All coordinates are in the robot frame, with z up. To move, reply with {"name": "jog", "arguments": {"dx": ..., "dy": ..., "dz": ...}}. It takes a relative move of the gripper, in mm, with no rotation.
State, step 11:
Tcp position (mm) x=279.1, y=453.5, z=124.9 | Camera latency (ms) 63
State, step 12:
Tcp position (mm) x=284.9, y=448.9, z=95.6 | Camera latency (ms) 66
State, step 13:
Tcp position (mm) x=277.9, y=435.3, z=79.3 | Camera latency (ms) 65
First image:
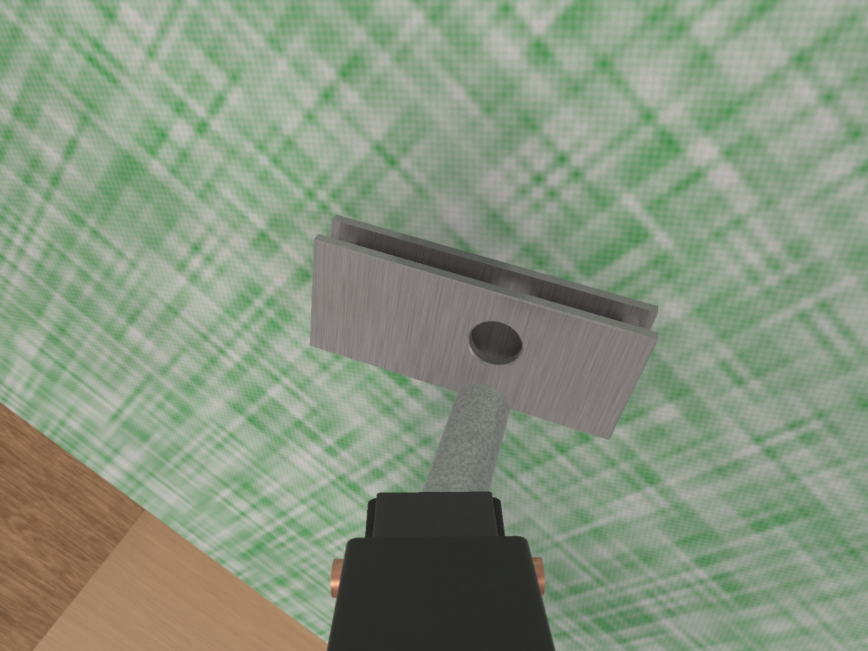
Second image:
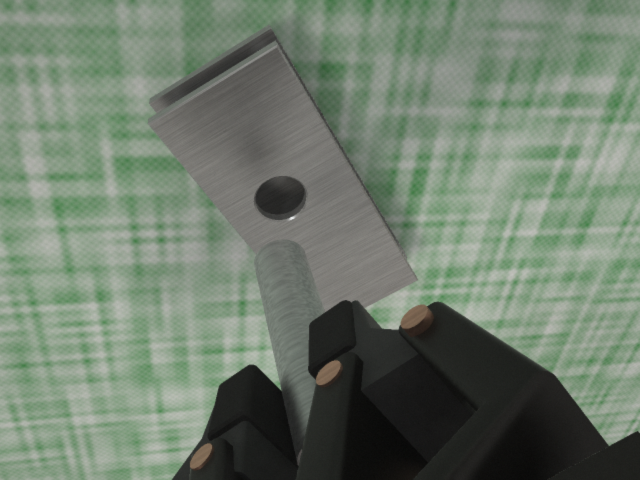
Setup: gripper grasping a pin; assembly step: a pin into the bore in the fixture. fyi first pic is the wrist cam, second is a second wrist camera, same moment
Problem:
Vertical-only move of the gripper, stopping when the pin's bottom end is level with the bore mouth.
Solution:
{"name": "jog", "arguments": {"dx": 0.0, "dy": 0.0, "dz": -26.4}}

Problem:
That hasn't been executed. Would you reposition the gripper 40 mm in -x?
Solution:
{"name": "jog", "arguments": {"dx": -40.0, "dy": 0.0, "dz": 0.0}}

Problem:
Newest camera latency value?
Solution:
65 ms
